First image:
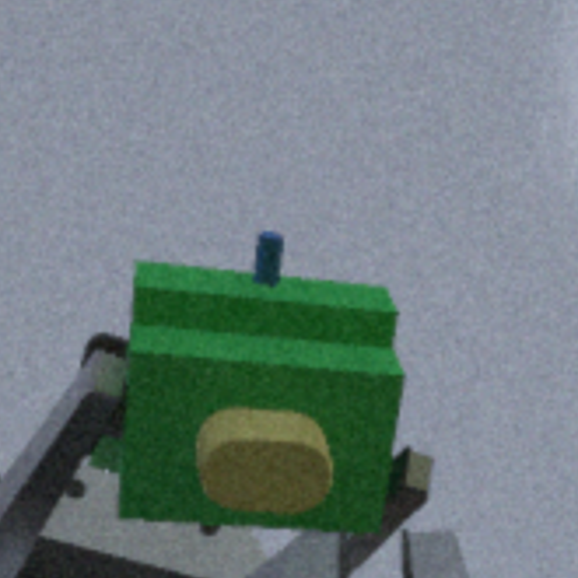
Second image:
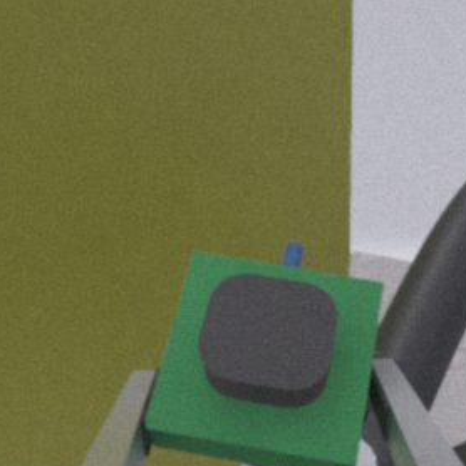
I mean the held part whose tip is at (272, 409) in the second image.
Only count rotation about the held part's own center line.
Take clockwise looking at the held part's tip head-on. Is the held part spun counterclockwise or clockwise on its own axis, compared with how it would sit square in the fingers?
Counterclockwise

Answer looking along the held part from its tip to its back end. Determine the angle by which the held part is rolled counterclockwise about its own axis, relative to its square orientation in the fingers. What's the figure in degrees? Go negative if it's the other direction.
14
